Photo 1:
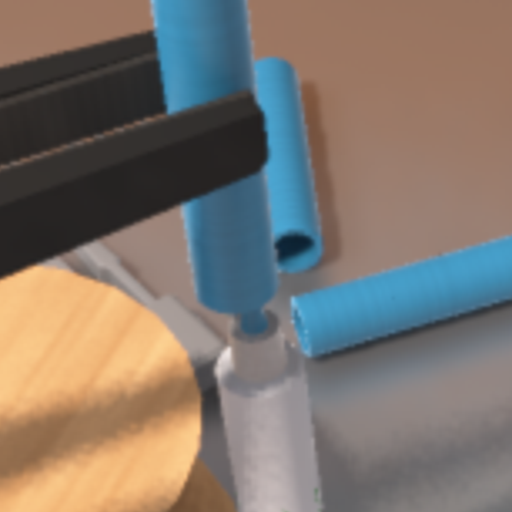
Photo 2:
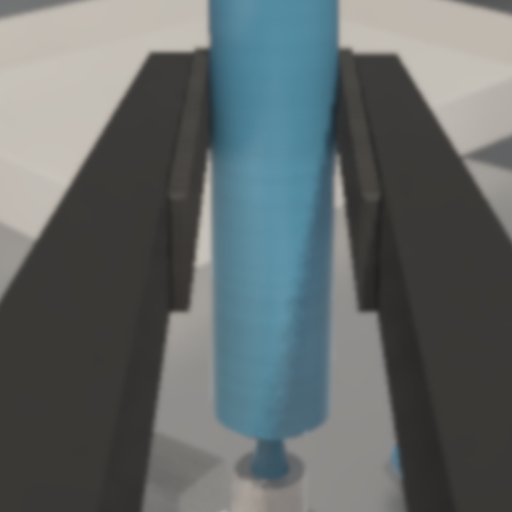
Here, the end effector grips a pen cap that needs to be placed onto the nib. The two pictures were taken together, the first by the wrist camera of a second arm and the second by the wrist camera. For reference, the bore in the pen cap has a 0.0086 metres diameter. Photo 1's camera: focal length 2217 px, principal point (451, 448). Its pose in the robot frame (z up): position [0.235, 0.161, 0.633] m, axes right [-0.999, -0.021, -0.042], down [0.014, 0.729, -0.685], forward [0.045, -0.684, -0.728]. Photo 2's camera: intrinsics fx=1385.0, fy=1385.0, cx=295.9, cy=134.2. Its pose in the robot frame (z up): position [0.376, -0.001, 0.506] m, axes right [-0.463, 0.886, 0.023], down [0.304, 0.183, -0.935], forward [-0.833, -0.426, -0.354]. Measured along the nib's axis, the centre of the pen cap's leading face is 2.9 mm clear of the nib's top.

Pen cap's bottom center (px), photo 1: (236, 287)
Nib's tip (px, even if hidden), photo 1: (250, 298)
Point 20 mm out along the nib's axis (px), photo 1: (233, 182)
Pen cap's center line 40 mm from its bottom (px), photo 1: (203, 33)
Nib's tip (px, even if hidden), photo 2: (270, 426)
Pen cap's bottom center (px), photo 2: (271, 409)
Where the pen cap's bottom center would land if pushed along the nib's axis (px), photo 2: (271, 435)
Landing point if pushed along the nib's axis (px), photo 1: (239, 303)
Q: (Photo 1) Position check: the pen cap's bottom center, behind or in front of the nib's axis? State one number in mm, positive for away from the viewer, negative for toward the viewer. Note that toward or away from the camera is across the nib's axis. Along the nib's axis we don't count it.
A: -1
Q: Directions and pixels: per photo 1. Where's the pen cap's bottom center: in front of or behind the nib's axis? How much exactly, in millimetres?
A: In front, 1 mm
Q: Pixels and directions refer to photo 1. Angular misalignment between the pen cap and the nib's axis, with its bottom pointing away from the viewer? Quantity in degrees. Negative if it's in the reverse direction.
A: -1
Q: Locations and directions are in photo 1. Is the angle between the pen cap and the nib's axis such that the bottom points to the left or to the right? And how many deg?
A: Left, 1°
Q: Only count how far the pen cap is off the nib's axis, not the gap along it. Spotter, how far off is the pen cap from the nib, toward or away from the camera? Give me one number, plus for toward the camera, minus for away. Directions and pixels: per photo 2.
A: +2 mm
